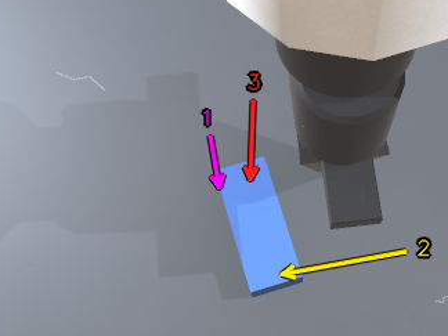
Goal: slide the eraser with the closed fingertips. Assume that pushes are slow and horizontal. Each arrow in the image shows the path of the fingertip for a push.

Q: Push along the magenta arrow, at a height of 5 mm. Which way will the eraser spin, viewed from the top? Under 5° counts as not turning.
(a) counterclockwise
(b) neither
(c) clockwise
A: a
